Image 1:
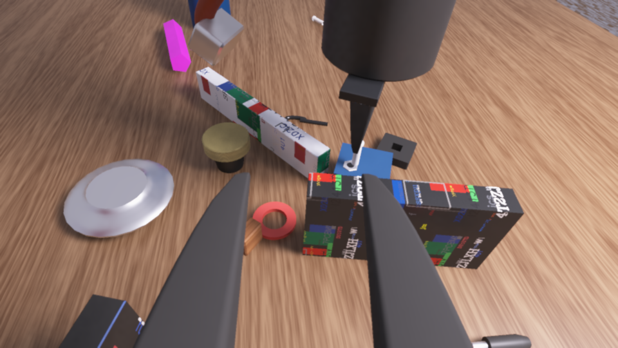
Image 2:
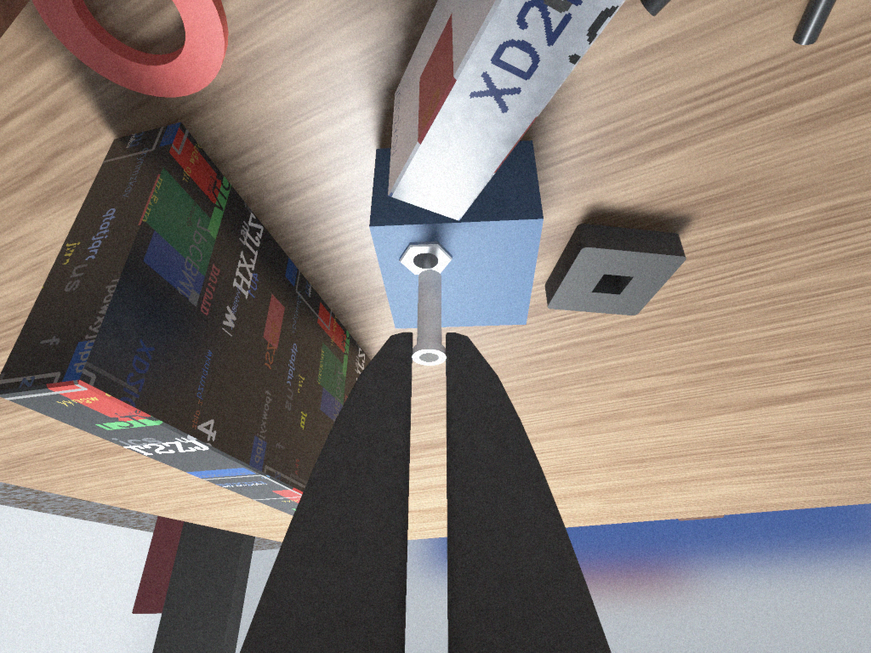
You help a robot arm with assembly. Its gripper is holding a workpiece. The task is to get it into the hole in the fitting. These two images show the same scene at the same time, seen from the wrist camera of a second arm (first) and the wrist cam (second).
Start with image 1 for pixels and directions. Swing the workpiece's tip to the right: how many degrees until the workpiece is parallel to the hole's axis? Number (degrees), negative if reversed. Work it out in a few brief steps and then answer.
Tip at (354, 163)
10 mm back along its center line: (356, 154)
If it were straight, that would be at (356, 154)
The difference has a component of 0.0 px to the left
At about 1.19 px/mm, that's 0.0 / 1.19 = 0.0 mm
Its rear end leans asin(0.0 / 10) = 0° that way
Final answer: 0
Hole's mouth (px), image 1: (350, 165)
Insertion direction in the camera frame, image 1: [-0.05, 0.69, 0.72]
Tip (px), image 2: (429, 276)
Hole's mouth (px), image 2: (425, 260)
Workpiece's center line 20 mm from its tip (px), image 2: (429, 342)
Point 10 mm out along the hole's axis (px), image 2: (425, 292)
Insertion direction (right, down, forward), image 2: [0.00, -0.86, 0.51]
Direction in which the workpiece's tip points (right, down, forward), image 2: [0.00, -0.86, 0.51]
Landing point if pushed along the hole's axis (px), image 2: (430, 268)
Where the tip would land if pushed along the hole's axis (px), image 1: (354, 165)
